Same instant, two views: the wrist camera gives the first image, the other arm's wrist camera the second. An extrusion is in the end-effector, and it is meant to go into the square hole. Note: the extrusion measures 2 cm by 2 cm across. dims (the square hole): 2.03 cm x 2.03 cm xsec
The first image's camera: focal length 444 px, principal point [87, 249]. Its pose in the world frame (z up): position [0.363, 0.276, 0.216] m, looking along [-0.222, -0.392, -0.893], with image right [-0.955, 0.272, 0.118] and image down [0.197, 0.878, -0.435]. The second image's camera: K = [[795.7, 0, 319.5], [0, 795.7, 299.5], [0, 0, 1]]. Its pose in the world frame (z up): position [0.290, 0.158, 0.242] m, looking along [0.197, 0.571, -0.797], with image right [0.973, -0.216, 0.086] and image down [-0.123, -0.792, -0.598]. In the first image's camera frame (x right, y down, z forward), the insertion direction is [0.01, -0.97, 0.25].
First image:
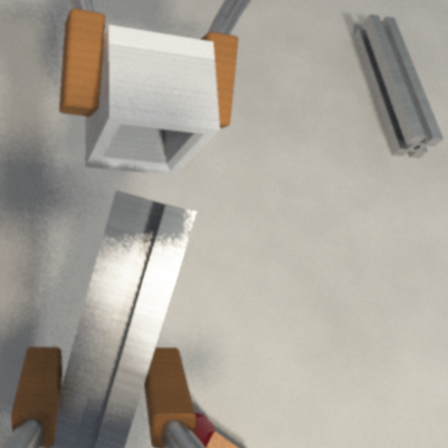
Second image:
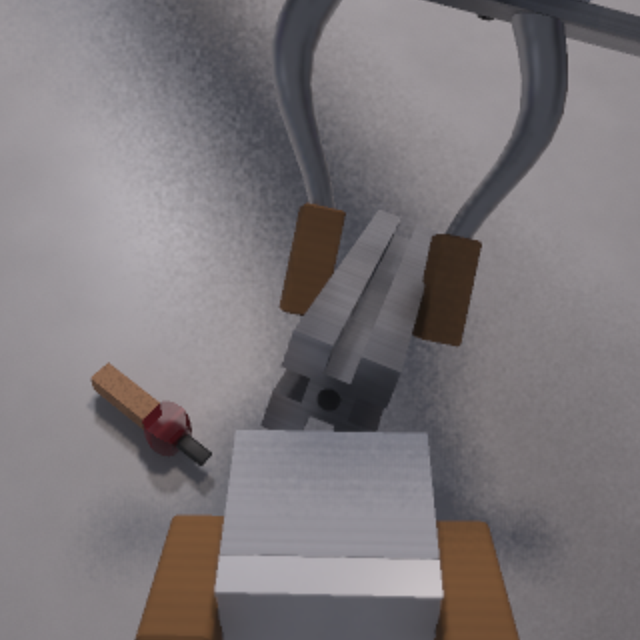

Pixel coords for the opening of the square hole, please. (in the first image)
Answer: [146, 150]
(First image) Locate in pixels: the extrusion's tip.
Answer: [154, 201]
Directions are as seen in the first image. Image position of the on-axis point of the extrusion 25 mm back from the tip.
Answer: [128, 290]
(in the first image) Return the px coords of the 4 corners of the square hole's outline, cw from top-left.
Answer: [121, 127], [196, 136], [167, 168], [102, 162]
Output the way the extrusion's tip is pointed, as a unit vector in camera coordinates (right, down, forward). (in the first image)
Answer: [0.26, -0.96, -0.12]
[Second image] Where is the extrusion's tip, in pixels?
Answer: [328, 400]
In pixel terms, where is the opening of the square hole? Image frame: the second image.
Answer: [330, 487]
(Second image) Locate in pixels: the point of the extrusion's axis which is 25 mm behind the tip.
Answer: [351, 351]
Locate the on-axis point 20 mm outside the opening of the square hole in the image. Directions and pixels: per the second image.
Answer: [332, 396]
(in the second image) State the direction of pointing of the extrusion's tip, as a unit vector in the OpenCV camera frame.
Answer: [-0.20, 0.29, -0.94]
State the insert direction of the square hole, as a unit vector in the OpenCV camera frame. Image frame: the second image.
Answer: [-0.02, 0.66, -0.75]
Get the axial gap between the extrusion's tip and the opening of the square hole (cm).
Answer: 1.6 cm
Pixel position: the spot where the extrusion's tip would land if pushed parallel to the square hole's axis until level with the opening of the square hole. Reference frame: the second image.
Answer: [327, 476]
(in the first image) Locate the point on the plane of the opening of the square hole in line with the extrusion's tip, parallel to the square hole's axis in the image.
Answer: [152, 145]
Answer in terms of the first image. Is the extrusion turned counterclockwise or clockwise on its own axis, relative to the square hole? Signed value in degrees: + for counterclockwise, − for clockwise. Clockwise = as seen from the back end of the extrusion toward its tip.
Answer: 16
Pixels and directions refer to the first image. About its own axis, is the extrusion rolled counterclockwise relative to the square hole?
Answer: yes
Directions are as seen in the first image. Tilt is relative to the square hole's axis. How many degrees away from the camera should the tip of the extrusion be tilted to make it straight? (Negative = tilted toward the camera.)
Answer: 20°
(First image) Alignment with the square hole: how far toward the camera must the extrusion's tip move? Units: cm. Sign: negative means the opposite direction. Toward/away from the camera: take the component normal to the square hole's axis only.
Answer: -0.3
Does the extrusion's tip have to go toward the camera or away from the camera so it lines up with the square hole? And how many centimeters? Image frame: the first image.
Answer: away, 0.3 cm
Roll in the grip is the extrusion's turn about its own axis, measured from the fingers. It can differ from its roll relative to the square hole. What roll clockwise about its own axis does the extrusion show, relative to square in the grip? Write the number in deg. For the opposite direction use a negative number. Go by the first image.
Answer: -5
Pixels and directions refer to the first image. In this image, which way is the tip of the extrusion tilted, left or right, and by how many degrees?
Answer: Right, 18 degrees
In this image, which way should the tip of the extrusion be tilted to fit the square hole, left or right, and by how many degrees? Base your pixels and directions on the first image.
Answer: Left, 18 degrees
